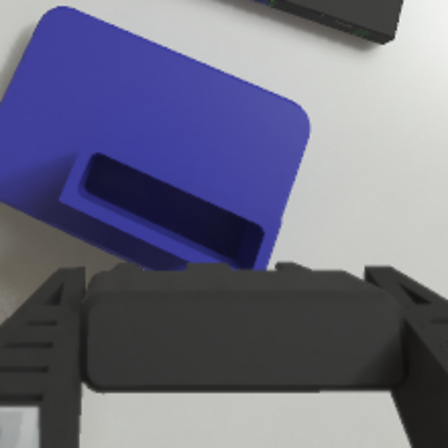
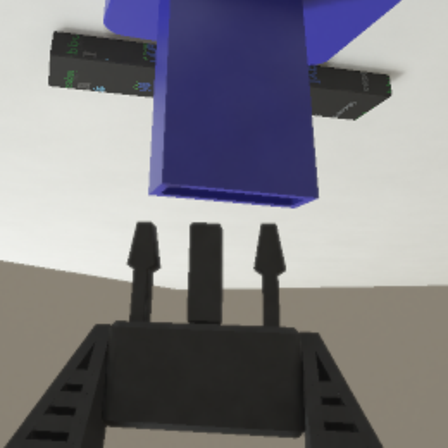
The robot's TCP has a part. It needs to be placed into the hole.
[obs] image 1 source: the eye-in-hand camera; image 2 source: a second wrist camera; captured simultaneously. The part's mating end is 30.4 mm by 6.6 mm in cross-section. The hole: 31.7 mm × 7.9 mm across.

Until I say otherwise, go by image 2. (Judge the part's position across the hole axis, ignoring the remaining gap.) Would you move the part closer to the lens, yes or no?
No
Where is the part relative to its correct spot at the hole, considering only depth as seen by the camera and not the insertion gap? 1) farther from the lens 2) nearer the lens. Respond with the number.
2
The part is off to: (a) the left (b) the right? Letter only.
a
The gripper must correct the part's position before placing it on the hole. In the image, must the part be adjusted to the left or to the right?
To the right
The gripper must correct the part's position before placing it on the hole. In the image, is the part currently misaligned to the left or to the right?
To the left
